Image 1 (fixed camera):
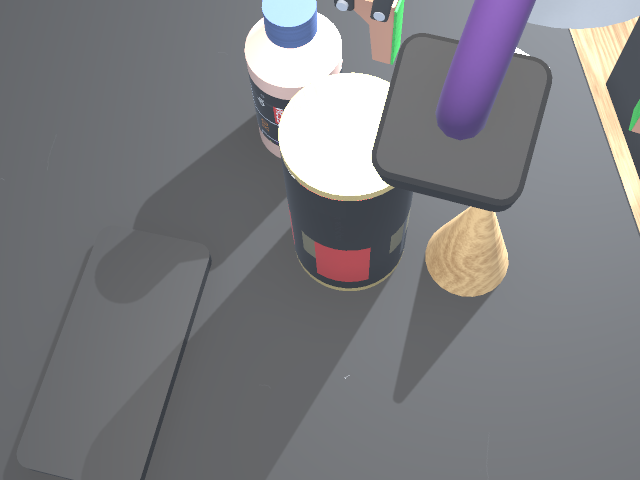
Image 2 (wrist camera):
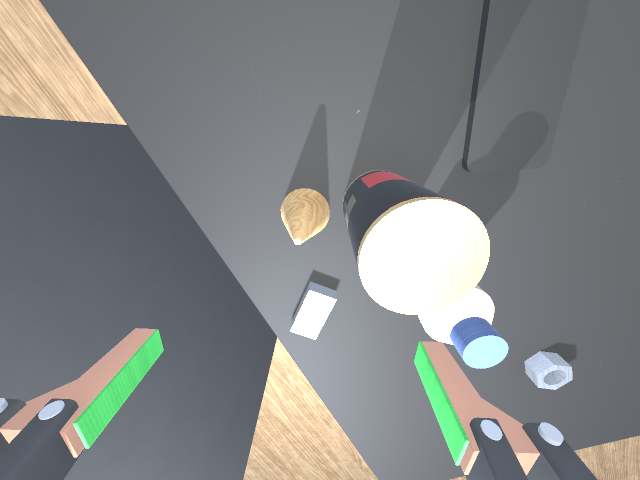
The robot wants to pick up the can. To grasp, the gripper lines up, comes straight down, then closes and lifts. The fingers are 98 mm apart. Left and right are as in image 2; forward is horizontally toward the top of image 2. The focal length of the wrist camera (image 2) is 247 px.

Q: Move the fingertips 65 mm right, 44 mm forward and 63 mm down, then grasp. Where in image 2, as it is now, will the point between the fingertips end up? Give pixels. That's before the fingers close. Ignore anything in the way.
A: [418, 197]

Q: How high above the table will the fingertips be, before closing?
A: 100 mm

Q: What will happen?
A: A finger catches its edge, and pushes it aside.

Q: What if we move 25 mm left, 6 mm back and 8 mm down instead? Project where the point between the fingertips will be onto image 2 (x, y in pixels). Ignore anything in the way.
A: [234, 341]

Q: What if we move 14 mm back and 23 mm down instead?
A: [296, 330]

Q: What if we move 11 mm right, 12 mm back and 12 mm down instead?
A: [319, 344]

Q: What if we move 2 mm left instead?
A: [285, 345]

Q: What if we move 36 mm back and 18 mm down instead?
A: [297, 372]

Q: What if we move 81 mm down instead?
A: [304, 254]

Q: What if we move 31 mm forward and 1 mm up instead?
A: [284, 278]
